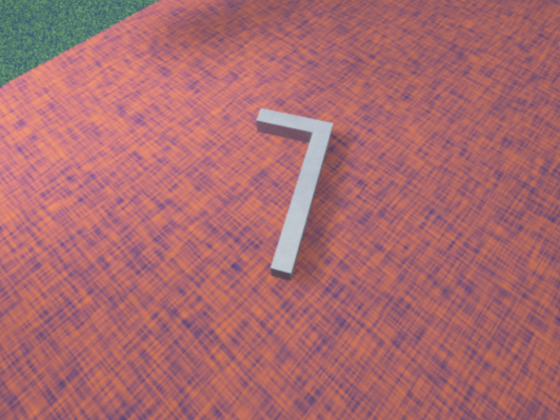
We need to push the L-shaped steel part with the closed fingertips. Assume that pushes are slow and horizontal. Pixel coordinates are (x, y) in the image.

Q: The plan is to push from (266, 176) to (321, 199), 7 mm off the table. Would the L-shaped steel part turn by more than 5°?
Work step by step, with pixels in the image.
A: In the image, it goes mostly right.
The center of mass is at (299, 173).
The push's line passes below the center of mass.
Pushing right, below the center of mass, turns it counterclockwise.
Answer: Yes
